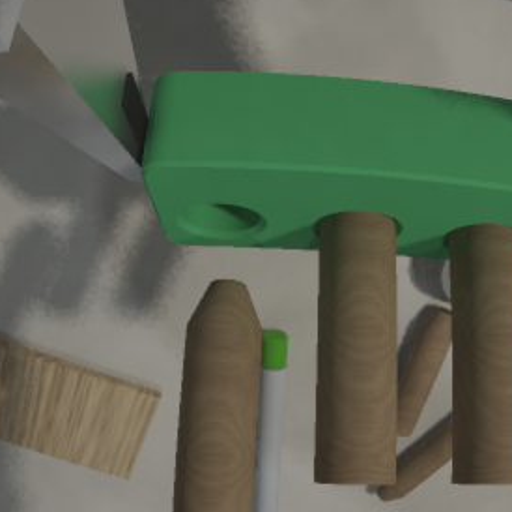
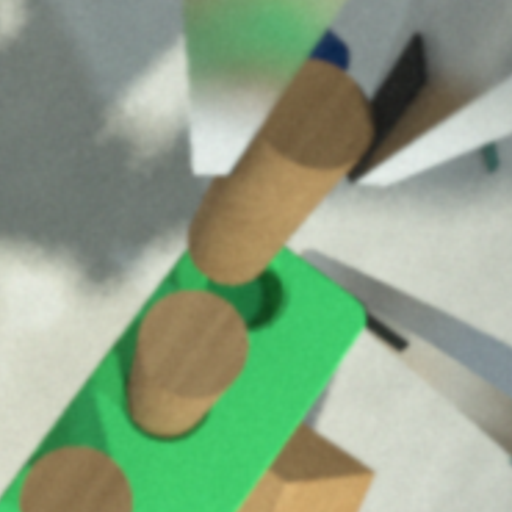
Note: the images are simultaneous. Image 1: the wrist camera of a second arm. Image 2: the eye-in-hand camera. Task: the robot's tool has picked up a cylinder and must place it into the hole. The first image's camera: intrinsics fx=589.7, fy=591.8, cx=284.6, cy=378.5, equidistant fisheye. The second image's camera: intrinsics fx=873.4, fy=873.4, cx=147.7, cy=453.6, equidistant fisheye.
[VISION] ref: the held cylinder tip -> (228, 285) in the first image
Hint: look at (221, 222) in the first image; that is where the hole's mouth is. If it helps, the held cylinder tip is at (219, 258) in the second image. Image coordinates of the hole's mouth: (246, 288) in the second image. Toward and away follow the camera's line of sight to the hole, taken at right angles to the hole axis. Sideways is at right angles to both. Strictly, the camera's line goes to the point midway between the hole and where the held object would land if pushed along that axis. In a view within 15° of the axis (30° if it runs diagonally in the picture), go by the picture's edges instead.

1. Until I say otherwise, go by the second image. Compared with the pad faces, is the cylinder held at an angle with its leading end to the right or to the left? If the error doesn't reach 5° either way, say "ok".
ok
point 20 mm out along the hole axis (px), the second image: (264, 258)
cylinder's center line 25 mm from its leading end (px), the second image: (248, 213)
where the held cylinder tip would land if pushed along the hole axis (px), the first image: (231, 236)
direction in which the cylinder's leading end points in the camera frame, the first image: [0.05, -0.98, 0.19]
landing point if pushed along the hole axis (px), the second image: (212, 274)

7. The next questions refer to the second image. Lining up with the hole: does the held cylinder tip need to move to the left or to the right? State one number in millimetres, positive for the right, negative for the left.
7.2

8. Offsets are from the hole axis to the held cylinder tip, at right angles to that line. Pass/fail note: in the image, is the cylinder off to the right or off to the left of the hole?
Off to the left
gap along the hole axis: 10.7 mm

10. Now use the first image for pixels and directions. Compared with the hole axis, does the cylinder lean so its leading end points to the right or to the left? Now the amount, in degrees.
right, 2°

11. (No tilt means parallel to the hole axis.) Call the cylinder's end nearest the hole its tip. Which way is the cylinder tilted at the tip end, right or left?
Right
